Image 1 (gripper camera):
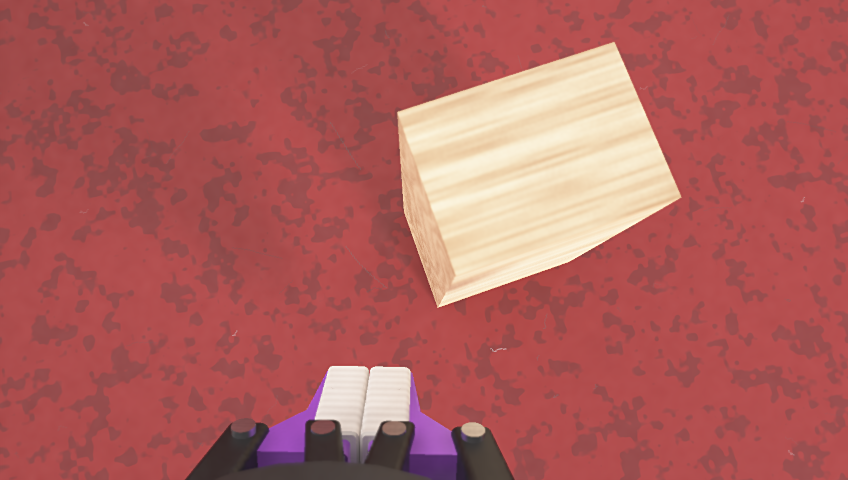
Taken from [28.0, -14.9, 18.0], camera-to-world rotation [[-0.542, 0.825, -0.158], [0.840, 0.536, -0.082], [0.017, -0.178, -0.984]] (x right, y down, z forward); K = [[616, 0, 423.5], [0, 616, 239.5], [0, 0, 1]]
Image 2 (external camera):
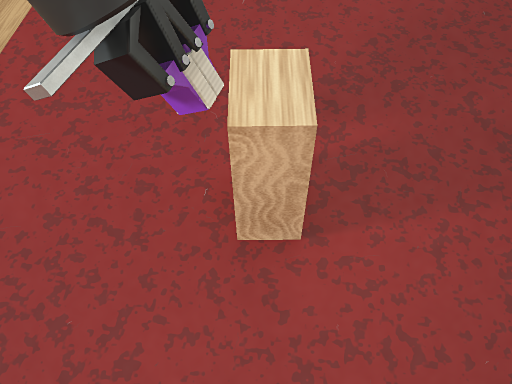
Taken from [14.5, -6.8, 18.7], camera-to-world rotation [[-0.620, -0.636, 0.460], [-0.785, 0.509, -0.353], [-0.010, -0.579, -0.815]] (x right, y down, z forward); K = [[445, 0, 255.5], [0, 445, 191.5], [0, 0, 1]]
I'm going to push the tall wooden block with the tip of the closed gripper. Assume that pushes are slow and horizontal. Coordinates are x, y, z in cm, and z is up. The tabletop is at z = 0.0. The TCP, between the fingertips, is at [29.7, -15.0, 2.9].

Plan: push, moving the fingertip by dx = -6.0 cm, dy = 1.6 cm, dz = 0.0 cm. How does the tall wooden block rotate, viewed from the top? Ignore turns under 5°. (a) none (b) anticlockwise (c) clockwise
b
